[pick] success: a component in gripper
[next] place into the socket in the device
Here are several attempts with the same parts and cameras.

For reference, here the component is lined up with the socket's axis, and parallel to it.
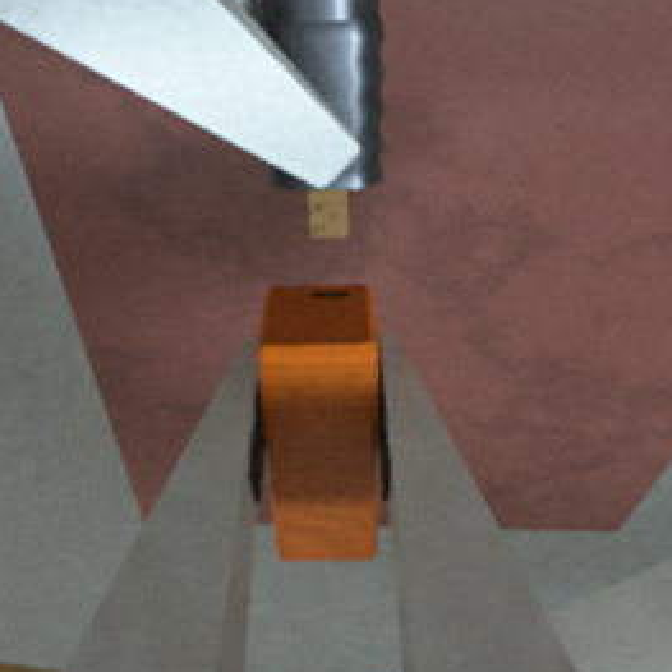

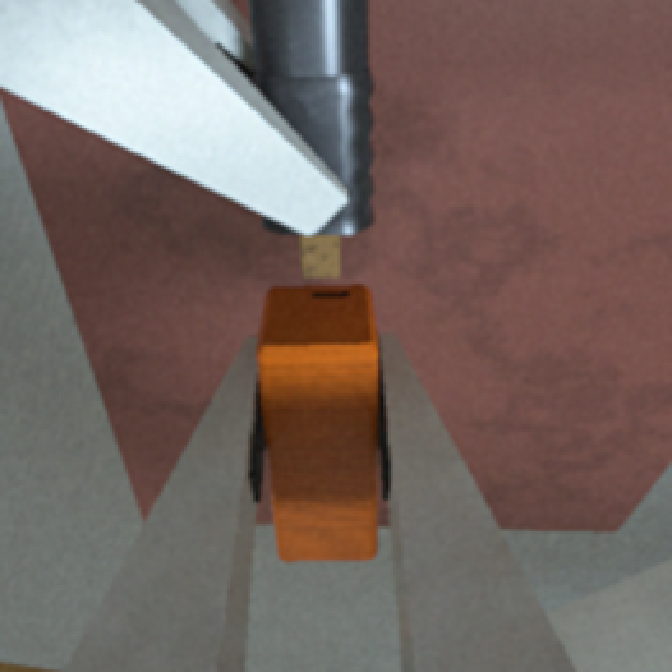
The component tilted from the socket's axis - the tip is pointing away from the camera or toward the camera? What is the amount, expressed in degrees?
0°

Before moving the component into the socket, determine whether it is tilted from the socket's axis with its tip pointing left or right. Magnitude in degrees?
0°

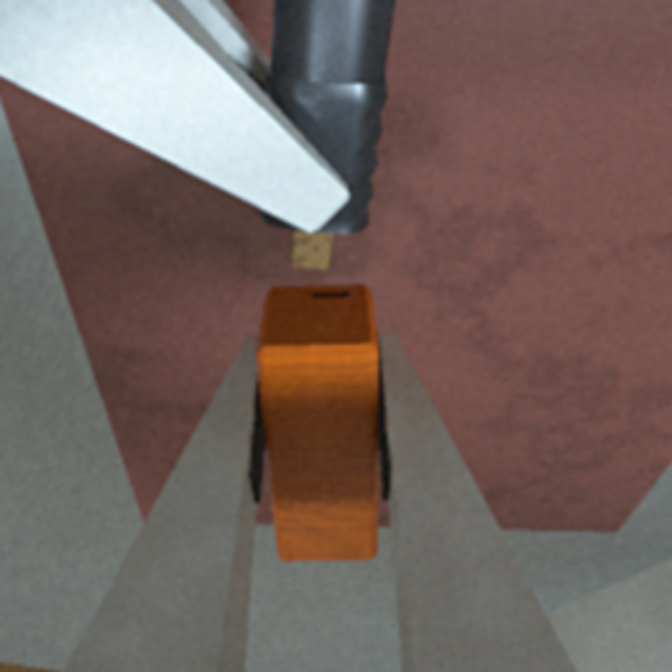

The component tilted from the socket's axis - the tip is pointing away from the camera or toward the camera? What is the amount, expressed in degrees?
Away, 6°

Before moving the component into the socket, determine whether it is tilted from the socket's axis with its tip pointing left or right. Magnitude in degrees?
Left, 7°

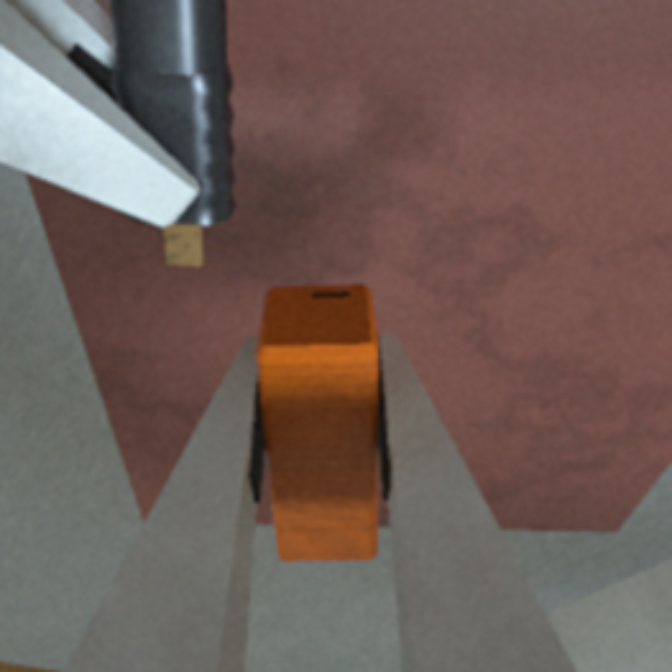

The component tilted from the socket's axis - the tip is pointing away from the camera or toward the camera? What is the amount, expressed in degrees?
Away, 1°

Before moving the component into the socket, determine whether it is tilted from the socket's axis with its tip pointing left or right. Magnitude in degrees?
Left, 5°

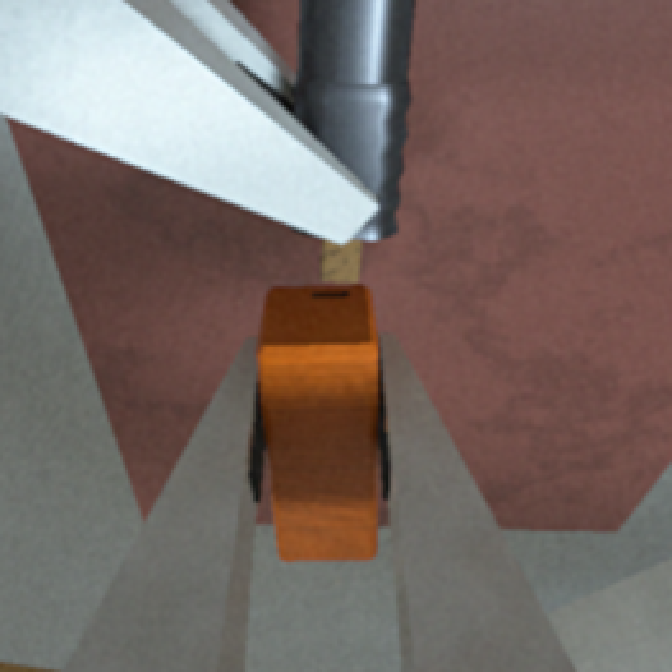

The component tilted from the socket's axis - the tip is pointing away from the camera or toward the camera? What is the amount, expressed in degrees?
Toward, 2°

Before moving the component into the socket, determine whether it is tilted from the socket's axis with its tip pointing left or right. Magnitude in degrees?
Left, 5°

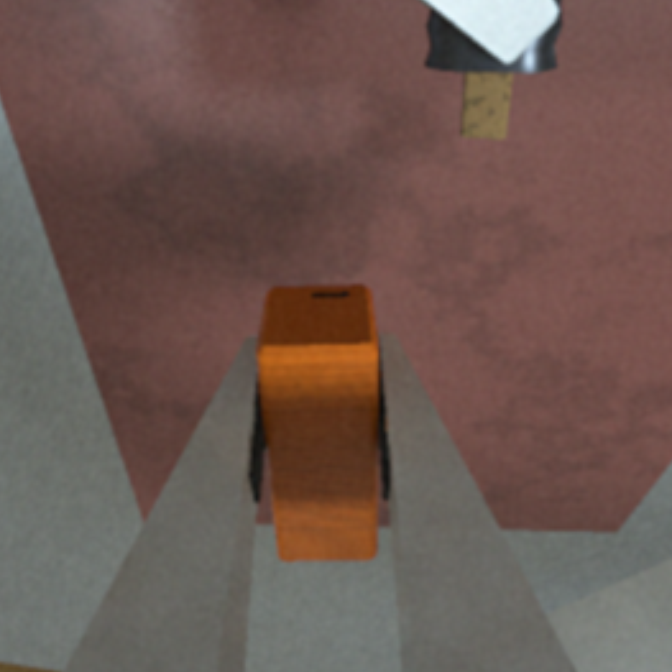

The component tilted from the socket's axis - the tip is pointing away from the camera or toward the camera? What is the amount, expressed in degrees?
Away, 1°

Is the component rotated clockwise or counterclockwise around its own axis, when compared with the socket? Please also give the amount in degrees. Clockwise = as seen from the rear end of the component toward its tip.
Clockwise, 14°

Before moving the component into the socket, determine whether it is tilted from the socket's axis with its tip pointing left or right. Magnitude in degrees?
0°

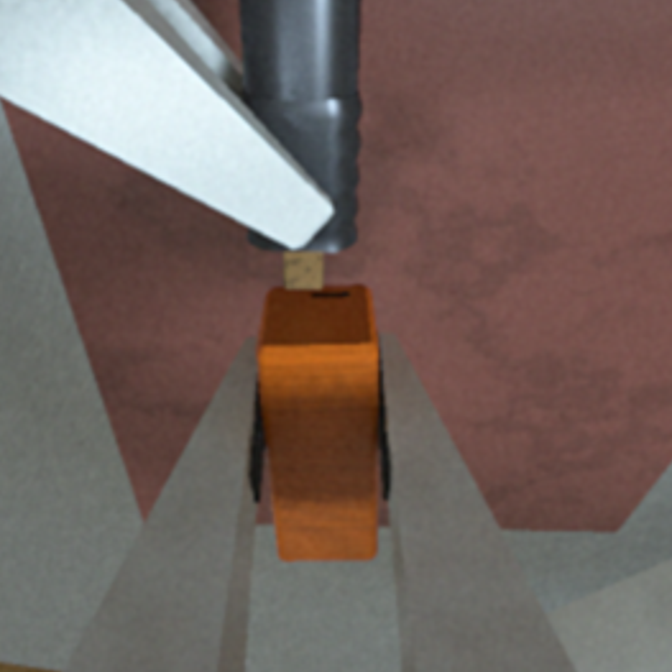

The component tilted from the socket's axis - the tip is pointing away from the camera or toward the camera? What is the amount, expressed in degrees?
Away, 3°

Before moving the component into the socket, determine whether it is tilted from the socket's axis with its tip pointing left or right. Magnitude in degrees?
Left, 2°

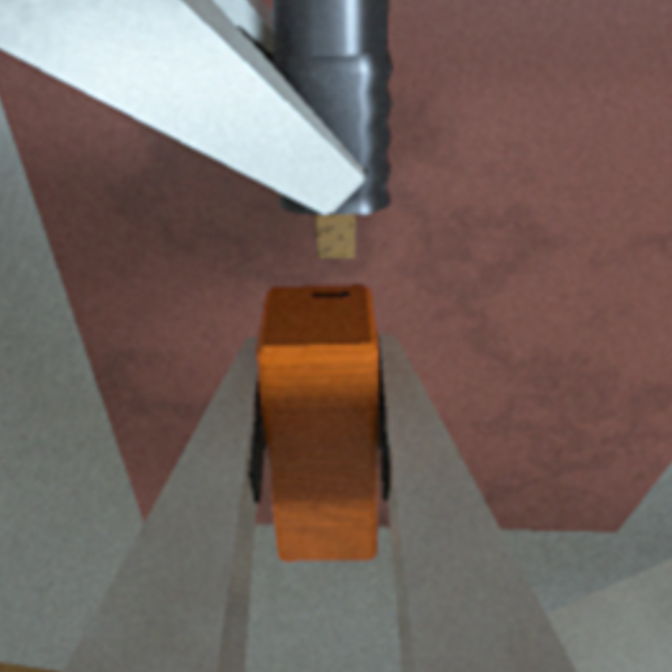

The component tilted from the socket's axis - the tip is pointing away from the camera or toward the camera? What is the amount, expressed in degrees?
0°

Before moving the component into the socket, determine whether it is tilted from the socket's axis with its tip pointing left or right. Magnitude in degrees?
0°
